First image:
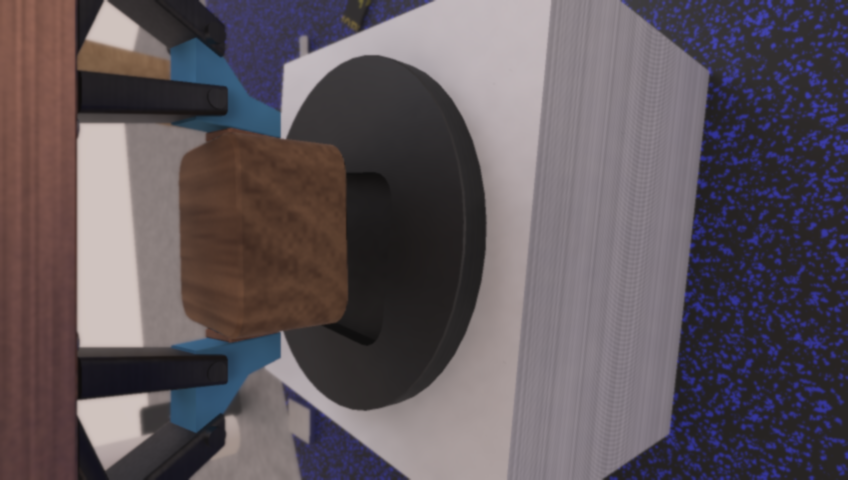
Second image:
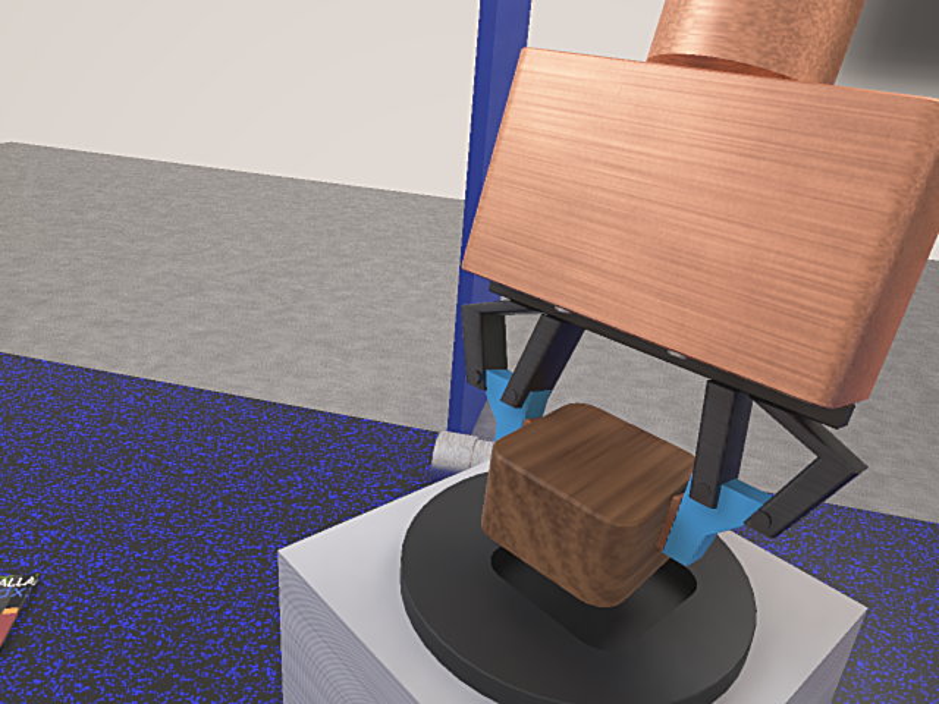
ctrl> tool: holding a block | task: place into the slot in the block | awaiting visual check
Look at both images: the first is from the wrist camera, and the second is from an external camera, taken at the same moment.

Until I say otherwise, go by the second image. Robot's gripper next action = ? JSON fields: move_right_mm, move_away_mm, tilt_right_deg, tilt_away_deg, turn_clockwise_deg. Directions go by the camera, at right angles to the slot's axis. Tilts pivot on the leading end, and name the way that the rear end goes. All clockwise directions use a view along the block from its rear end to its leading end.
{"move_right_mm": 5.3, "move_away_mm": -1.5, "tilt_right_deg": -2, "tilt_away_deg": 1, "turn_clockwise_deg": 6}
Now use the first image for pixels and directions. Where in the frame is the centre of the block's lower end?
(305, 234)
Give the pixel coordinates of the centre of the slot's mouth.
(339, 252)
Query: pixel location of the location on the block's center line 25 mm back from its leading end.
(215, 235)
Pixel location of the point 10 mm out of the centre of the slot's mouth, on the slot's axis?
(309, 252)
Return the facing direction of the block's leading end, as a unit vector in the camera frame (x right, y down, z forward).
[0.75, -0.02, 0.67]
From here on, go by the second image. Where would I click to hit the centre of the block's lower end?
(581, 533)
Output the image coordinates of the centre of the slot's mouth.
(593, 570)
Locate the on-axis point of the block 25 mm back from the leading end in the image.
(597, 462)
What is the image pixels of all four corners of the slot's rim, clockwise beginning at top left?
(477, 558), (582, 502), (709, 581), (607, 662)
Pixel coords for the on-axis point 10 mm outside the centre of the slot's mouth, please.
(598, 543)
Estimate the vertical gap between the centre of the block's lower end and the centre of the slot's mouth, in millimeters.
11.0 mm
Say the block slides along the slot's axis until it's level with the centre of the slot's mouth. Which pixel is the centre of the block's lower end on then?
(576, 562)
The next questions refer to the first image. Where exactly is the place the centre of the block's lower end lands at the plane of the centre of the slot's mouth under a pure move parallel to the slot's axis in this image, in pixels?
(337, 235)
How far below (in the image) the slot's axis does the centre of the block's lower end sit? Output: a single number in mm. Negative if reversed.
-5.4
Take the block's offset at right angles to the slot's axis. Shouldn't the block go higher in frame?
No
